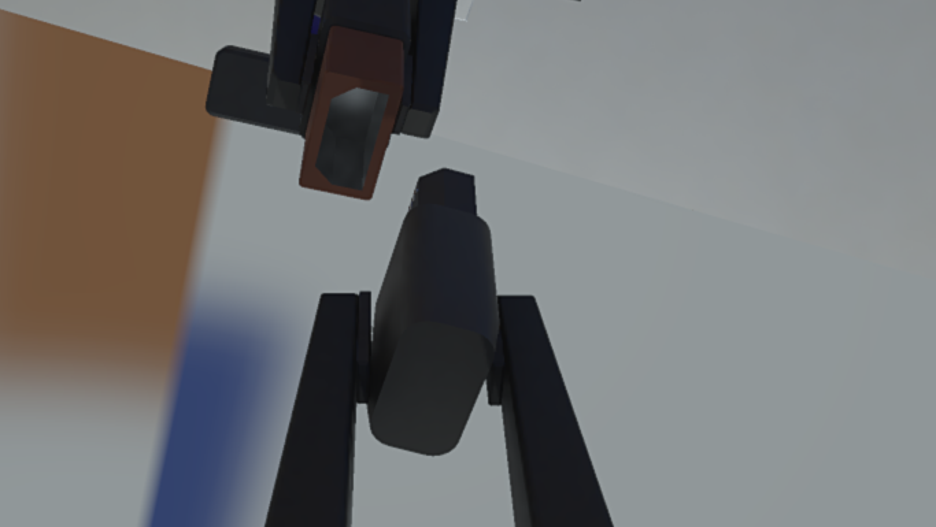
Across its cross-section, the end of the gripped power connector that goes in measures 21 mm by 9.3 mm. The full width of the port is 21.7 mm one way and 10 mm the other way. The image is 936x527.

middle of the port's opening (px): [349, 138]
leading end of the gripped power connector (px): [432, 217]
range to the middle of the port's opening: 18.0 cm
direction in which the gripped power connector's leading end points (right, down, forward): [0.07, -0.47, 0.88]
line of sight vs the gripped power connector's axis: 30.3°
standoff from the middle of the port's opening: 12.0 mm
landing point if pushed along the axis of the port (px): [430, 180]
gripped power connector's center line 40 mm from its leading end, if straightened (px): [440, 376]
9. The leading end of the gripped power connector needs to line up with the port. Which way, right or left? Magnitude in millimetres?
left, 15.4 mm
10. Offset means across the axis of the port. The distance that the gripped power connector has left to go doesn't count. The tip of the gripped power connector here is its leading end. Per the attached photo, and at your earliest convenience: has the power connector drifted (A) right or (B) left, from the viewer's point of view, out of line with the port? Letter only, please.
A
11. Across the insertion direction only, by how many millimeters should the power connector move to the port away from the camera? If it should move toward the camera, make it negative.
-9.1 mm
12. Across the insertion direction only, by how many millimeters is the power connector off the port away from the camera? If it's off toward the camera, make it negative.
+9.1 mm
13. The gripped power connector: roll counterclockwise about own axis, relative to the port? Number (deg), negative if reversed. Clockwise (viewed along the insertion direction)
-1.4
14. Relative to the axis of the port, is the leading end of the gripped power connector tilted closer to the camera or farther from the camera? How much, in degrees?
farther, 5.5°
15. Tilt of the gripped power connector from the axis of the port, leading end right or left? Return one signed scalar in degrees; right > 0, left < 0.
2.2
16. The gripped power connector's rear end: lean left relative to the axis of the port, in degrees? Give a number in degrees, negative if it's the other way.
2.2
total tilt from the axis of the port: 5.9°
